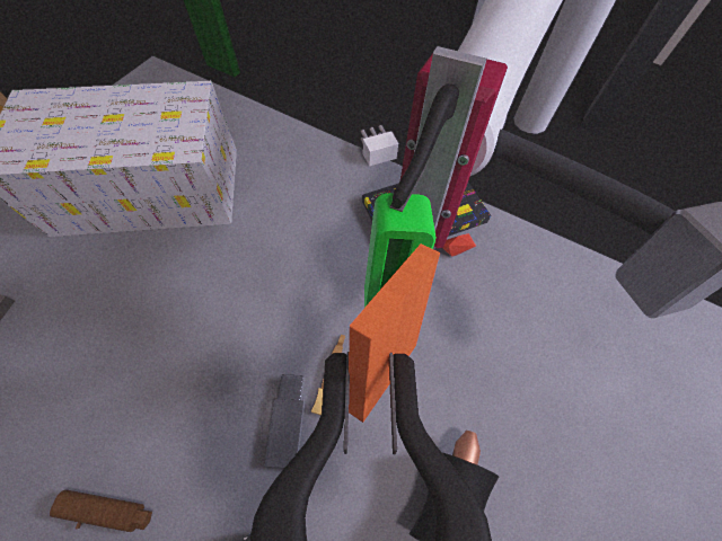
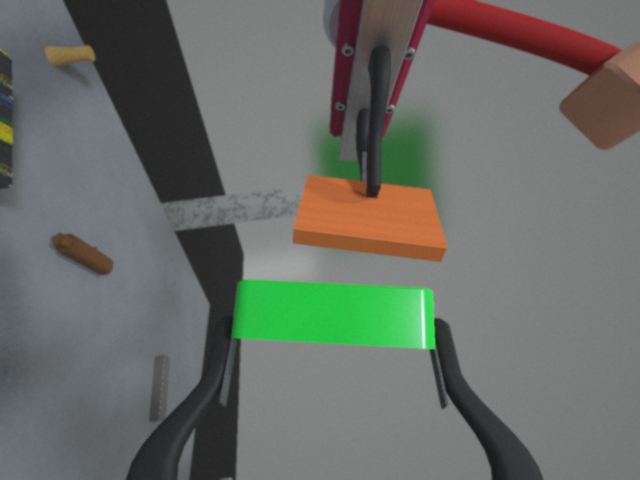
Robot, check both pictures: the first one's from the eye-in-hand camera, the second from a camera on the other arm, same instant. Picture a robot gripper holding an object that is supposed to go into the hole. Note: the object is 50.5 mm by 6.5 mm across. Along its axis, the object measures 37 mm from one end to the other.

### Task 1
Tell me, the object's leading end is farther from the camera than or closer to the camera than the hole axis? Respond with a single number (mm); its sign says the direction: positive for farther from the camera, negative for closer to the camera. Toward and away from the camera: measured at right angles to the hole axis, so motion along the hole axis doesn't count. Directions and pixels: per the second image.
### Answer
-6.9
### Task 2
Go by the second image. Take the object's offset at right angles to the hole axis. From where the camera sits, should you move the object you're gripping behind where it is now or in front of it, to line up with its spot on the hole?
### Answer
Behind
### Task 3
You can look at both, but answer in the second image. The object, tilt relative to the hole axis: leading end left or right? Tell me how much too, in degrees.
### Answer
Left, 1°
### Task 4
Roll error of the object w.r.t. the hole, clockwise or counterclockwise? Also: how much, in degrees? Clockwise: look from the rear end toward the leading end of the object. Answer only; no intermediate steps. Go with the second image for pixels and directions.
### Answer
Counterclockwise, 3°
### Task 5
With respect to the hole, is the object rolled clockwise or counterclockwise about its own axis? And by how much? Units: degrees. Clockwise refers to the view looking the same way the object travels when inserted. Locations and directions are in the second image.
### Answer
Counterclockwise, 3°
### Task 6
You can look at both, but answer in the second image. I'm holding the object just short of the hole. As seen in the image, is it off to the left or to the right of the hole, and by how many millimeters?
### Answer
To the right, 10.7 mm
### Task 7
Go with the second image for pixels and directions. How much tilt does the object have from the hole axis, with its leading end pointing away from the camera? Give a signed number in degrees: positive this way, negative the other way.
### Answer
-34
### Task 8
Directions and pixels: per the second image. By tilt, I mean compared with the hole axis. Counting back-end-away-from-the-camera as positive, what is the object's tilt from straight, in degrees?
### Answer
34 degrees
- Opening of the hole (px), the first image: (391, 286)
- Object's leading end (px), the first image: (418, 301)
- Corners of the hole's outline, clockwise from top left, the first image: (389, 239), (412, 240), (392, 321), (374, 320)
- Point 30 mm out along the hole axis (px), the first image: (394, 357)
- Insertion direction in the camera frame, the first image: [0.01, -0.78, 0.63]
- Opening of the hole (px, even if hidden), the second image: (335, 288)
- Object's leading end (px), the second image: (368, 245)
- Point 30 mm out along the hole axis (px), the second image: (338, 207)
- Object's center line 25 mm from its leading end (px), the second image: (367, 204)
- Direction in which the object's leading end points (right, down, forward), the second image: [-0.10, 0.63, -0.77]
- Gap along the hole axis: 13.6 mm
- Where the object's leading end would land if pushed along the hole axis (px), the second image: (367, 286)
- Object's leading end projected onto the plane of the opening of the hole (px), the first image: (415, 270)
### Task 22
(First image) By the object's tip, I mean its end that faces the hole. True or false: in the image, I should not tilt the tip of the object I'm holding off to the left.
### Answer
False
